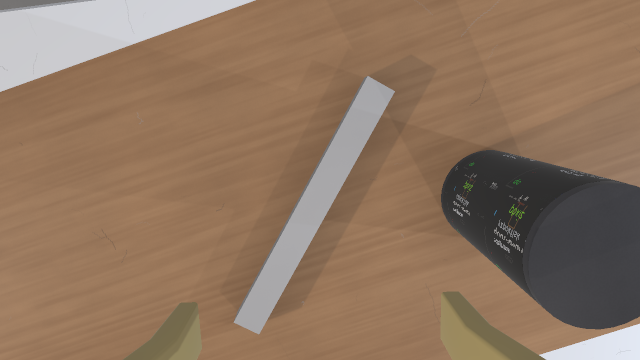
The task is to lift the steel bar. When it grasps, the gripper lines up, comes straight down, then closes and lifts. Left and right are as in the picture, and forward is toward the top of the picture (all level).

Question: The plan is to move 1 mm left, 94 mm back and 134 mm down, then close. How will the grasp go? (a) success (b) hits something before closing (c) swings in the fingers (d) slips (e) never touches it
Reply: e

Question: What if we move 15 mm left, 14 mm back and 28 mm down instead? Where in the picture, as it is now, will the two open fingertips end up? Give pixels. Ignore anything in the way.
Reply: (184, 322) and (387, 314)

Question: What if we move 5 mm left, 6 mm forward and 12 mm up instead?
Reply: (174, 328) and (436, 317)
